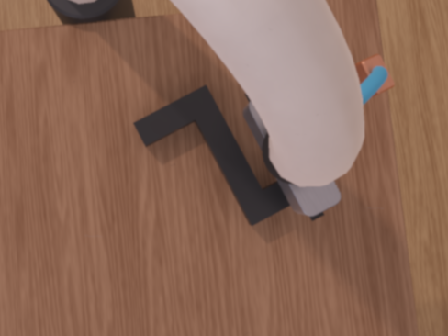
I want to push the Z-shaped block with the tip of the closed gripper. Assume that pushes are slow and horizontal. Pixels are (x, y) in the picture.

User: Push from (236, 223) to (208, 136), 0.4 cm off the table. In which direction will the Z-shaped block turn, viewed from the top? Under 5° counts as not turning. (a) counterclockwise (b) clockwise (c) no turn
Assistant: c
